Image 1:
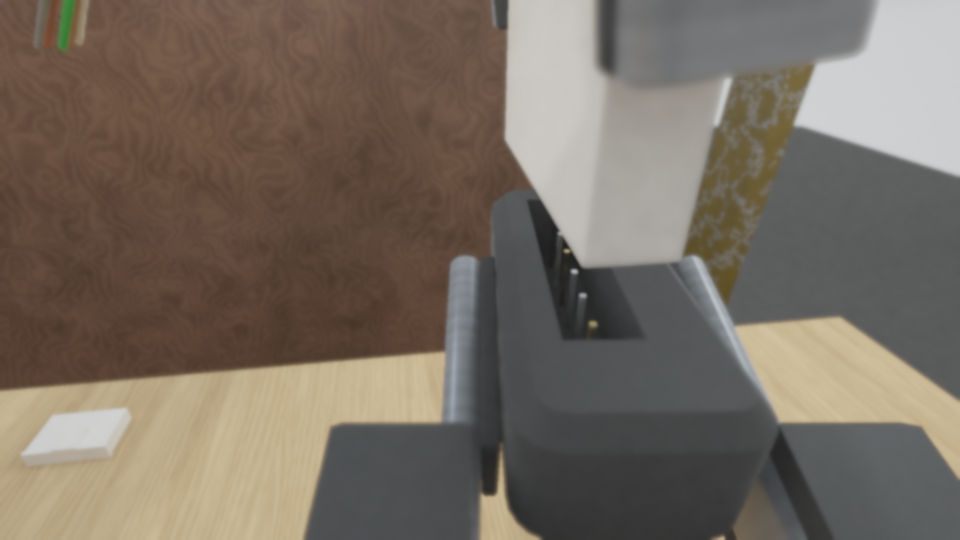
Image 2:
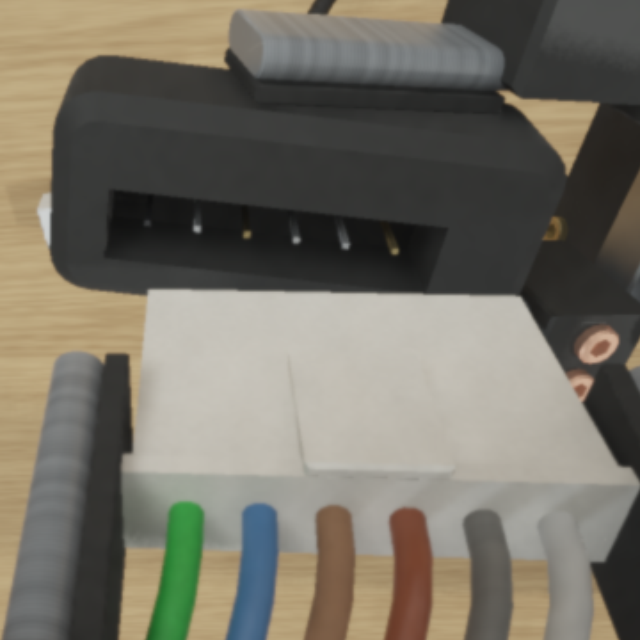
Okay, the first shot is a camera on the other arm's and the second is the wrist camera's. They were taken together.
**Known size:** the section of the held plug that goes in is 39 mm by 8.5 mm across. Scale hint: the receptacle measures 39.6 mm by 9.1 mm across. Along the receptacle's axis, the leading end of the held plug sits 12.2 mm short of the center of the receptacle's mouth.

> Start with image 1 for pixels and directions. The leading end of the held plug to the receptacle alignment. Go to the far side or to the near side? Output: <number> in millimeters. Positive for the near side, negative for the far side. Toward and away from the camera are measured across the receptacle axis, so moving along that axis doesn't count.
-6.2

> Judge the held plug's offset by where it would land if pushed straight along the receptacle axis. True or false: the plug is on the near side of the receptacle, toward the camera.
True

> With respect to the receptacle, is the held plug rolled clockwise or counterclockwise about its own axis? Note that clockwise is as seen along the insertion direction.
Counterclockwise

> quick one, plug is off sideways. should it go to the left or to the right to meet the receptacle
to the right

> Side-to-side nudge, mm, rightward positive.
1.4 mm
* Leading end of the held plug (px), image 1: (567, 184)
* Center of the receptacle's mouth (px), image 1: (571, 251)
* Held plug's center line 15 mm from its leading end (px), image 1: (580, 46)
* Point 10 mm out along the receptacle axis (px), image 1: (578, 185)
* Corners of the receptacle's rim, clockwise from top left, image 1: (526, 199), (577, 199), (646, 339), (562, 340)
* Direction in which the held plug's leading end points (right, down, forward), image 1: [0.00, 0.86, 0.51]
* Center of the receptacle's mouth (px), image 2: (272, 243)
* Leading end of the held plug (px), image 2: (327, 324)
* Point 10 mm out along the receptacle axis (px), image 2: (278, 287)
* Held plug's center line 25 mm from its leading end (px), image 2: (363, 488)
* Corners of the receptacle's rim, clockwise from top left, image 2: (108, 189), (448, 227), (425, 294), (103, 258)
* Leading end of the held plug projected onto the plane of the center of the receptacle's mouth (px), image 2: (315, 268)
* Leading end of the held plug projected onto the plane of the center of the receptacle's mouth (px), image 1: (558, 272)
